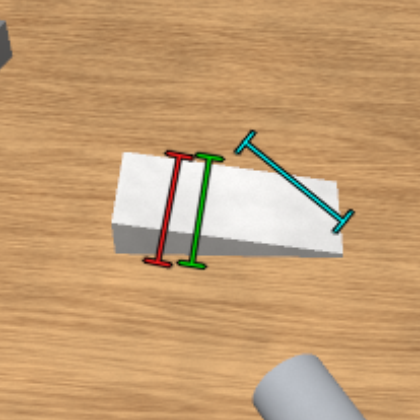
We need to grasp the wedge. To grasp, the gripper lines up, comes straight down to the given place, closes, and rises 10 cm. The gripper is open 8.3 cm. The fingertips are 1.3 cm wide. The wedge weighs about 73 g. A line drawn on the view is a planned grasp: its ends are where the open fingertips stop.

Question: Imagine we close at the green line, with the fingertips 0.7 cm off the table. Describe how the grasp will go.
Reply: It's held firmly, and lifts cleanly.
